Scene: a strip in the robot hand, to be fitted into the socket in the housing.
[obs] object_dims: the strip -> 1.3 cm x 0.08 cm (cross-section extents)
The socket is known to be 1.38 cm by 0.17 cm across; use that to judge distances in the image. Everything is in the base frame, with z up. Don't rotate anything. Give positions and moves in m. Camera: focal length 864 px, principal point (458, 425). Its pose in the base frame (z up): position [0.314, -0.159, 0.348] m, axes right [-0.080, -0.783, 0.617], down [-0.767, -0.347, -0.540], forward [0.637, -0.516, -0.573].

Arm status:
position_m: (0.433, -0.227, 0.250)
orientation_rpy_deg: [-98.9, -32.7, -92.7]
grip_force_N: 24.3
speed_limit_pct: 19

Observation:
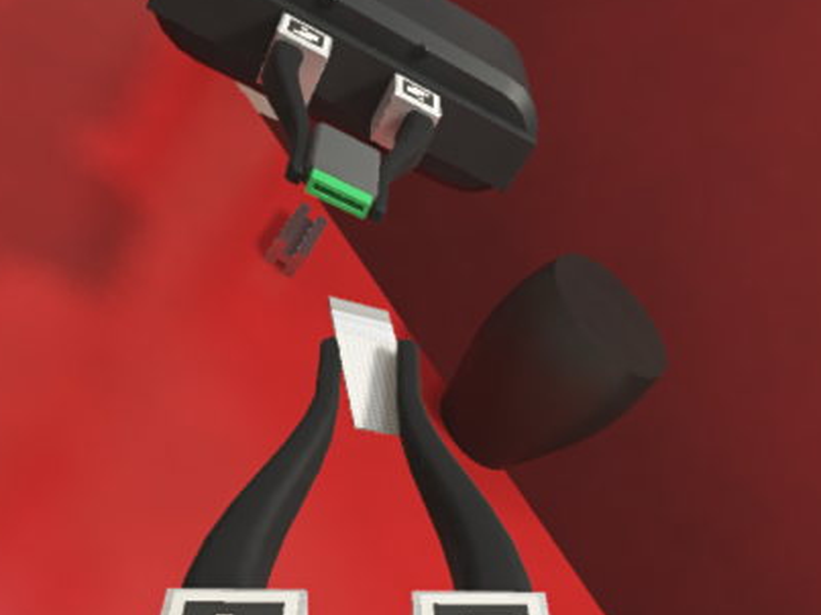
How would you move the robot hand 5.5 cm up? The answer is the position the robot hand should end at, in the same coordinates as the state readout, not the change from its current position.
(0.433, -0.227, 0.305)
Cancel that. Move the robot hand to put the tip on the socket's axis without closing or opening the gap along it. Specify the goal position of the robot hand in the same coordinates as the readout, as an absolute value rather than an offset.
(0.432, -0.225, 0.239)
